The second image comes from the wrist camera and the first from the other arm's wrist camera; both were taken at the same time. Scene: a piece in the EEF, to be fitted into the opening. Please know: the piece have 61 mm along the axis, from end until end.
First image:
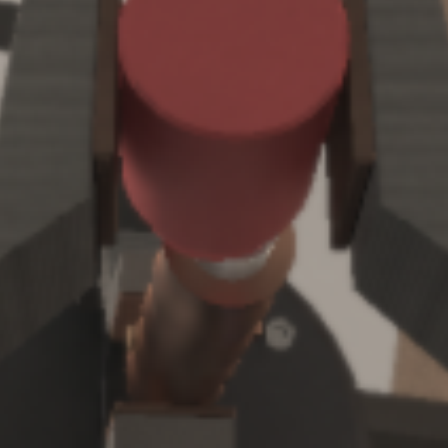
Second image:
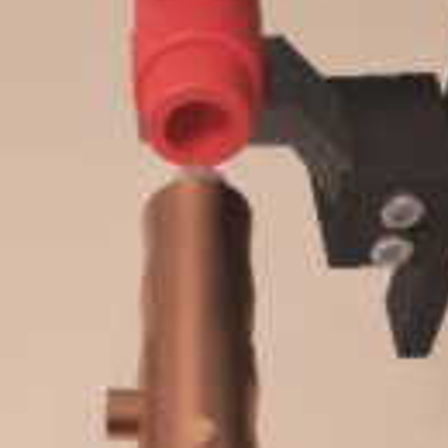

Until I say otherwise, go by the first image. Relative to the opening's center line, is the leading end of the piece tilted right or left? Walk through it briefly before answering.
Leading end at [238, 221]
50 mm back along its center line: [179, 361]
If it were straight, that would be at [213, 366]
The difference has a component of 34.1 px left
At about 8.28 px/mm, that's 34.1 / 8.28 = 4.1 mm
Its back end leans asin(4.1 / 50) = 5° that way, so its leading end points right
Answer: Right
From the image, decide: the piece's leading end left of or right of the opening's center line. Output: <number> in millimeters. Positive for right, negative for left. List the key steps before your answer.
Leading end at [238, 221], opening at [214, 192]
Gap along the axis ≈ 7.2 mm
Pushed straight in, it lands at [243, 192]
Its miss has a component of 28.2 px right
Scale that way ≈ 11.73 px/mm
Offset = 28.2 / 11.73 = 2.4 mm
Answer: 2.4
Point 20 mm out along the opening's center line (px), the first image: [205, 267]
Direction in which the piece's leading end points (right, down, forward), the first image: [0.08, -0.42, -0.90]
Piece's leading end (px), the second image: [197, 190]
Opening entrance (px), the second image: [198, 129]
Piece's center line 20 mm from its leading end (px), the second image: [197, 317]
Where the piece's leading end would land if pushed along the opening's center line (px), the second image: [196, 145]
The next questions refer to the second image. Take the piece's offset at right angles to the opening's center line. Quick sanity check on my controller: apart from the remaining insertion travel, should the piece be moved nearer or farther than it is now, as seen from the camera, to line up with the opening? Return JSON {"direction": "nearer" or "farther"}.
{"direction": "nearer"}
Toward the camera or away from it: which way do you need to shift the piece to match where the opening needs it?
Toward
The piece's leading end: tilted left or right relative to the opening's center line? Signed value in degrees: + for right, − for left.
0
